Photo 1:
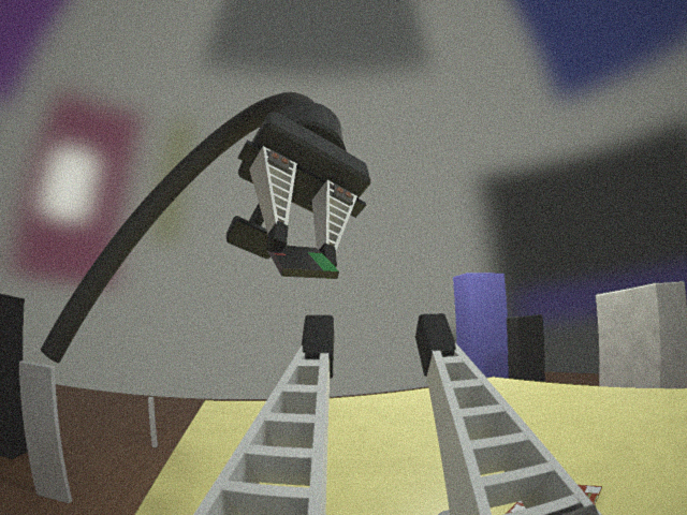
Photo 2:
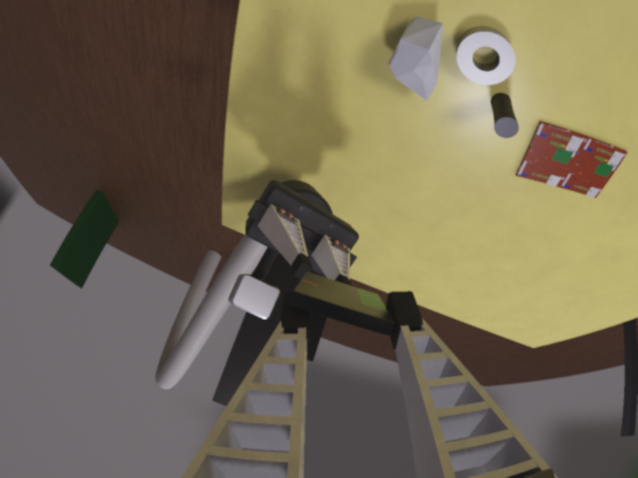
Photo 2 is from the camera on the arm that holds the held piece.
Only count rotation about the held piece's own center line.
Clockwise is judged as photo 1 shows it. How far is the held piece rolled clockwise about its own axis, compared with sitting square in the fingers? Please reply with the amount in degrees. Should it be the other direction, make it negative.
-18
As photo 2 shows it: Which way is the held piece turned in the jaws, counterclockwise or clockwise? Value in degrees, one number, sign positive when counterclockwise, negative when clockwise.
-18
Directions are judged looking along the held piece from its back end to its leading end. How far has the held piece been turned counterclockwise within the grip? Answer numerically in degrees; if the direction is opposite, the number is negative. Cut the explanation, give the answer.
-18
